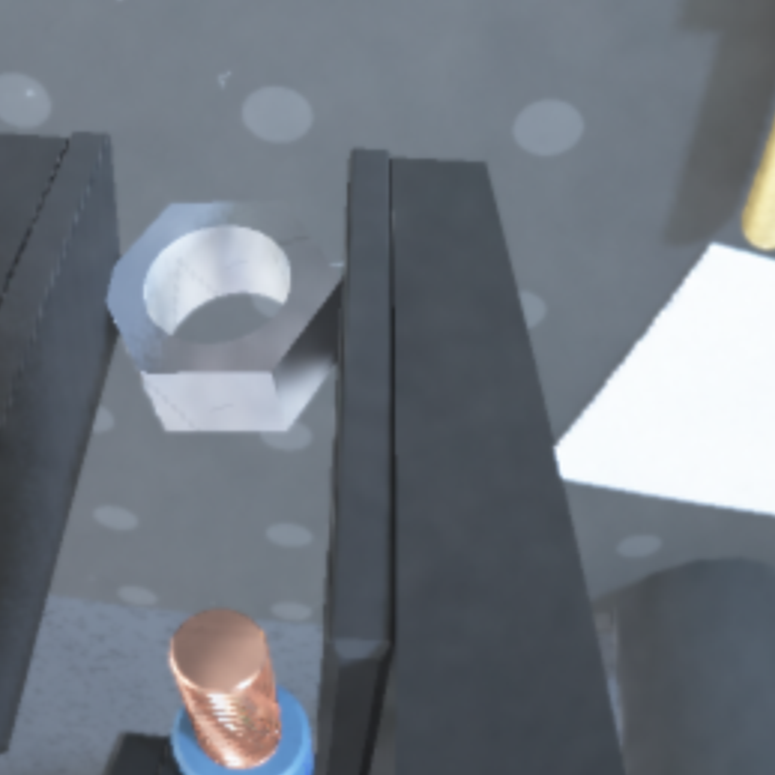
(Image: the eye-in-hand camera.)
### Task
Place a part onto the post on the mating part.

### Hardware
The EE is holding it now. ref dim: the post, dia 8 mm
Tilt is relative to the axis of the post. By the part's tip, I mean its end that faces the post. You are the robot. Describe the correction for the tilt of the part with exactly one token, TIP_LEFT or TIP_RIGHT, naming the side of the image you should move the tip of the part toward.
TIP_LEFT

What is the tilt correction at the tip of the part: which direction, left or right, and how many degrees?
Left, 6°

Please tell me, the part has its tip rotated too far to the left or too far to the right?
Too far to the right.

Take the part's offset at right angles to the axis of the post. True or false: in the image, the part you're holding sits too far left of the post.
False

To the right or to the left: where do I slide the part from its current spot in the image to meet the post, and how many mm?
To the left, 5.0 mm

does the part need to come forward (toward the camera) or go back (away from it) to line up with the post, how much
forward, 7.8 mm

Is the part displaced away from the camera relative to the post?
Yes

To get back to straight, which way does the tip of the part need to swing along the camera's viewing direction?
Toward the camera
